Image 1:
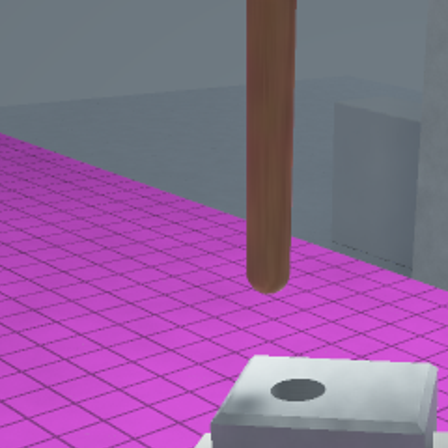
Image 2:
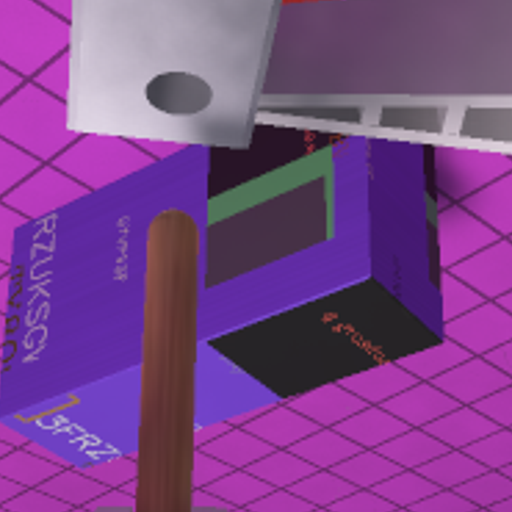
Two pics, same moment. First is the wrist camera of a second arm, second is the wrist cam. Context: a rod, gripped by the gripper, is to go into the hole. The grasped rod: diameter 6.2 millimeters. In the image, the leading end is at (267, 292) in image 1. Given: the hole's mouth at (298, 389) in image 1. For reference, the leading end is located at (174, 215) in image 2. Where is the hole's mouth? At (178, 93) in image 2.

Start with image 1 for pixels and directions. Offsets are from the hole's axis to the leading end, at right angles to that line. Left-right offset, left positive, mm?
3.6 mm
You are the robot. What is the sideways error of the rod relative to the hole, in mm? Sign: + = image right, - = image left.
-3.6 mm
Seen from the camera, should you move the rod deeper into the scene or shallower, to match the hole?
Shallower
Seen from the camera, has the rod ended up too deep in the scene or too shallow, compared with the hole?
Too deep
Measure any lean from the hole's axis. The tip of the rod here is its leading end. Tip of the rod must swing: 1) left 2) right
2
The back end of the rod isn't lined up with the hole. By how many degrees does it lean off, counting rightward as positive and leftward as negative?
+4°
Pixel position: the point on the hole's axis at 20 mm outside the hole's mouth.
(291, 262)
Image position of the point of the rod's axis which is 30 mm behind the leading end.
(270, 74)
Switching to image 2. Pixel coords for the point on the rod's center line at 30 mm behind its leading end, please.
(166, 426)
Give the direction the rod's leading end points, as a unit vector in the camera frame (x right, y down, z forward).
[-0.01, -0.89, 0.45]
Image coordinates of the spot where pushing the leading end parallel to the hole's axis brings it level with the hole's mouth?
(178, 112)
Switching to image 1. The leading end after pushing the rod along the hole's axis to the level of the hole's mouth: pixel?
(274, 389)
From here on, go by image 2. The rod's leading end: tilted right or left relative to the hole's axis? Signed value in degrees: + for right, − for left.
0
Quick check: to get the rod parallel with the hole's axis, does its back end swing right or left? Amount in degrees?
0 degrees
